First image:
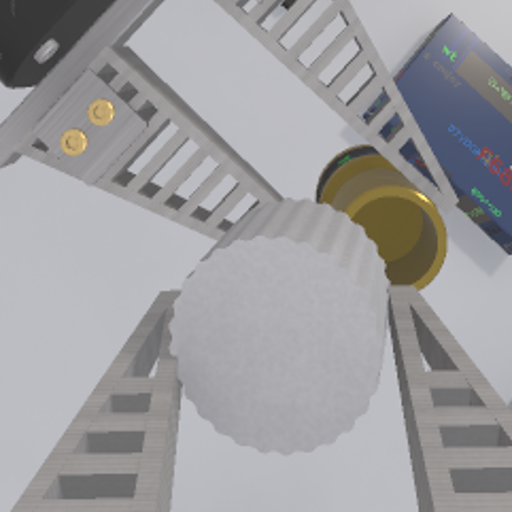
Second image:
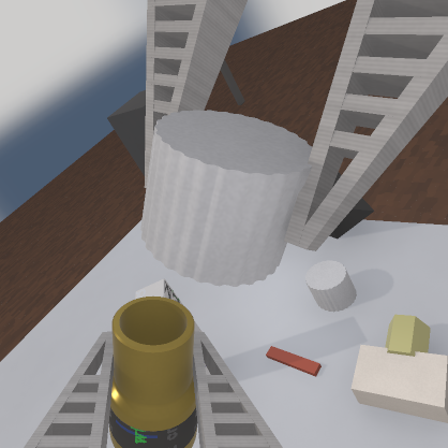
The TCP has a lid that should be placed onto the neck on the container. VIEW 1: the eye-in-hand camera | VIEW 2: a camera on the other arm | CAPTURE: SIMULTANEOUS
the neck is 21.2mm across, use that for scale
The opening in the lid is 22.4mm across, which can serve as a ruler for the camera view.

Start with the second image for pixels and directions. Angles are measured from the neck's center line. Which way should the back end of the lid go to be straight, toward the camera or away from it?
Away from the camera, by 7°.

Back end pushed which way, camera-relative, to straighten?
Away from the camera.

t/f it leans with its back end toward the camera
true

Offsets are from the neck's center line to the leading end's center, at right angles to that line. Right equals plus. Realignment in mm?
-12.0 mm

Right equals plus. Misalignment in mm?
12.0 mm

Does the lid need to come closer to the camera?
No.

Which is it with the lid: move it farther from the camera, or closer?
Move it farther from the camera, 13.9 mm.

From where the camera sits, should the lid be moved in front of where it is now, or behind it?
behind

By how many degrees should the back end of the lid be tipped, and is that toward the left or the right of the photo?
8°, toward the left.

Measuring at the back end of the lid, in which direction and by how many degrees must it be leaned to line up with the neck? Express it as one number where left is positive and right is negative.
+8°

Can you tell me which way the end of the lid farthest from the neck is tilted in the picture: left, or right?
Right
